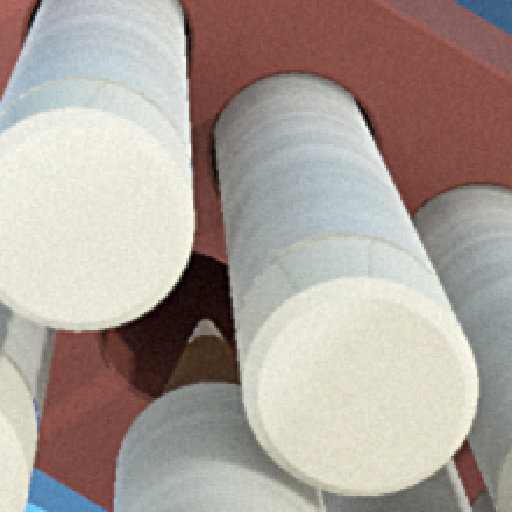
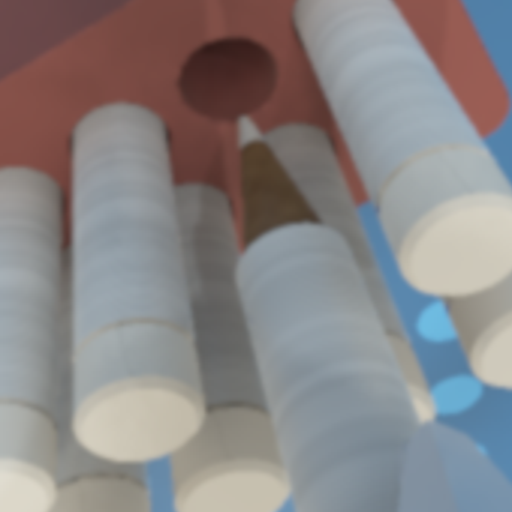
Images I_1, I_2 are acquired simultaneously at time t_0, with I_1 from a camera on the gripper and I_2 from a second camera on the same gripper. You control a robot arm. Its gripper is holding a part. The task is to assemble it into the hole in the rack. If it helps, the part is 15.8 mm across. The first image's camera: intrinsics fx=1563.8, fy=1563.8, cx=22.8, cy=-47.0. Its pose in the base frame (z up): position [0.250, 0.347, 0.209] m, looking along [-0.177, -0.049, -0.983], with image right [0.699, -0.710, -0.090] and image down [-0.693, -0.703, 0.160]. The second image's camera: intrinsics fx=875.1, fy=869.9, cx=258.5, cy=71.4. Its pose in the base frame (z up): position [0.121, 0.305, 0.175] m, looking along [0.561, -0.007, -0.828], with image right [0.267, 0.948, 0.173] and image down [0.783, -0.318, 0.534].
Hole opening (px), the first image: (181, 329)
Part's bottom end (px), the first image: (205, 327)
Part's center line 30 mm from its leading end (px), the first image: (214, 456)
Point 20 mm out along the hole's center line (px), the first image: (183, 414)
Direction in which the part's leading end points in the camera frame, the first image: [0.09, -0.12, 0.99]
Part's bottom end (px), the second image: (244, 119)
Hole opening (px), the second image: (229, 81)
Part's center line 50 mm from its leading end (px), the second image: (326, 364)
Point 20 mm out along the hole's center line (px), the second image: (248, 152)
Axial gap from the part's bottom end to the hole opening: 7 mm
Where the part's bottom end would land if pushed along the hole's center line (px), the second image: (238, 97)
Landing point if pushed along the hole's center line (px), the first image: (204, 302)
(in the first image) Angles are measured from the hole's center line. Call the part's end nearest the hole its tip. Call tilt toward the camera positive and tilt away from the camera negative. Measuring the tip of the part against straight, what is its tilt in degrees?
-2.4°
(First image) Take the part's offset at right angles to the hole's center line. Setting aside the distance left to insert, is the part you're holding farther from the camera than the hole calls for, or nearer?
Nearer
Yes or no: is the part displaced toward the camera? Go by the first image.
Yes
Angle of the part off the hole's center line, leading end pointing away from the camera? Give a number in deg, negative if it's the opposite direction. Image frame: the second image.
-1.5
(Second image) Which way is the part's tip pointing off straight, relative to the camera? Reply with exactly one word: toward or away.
toward
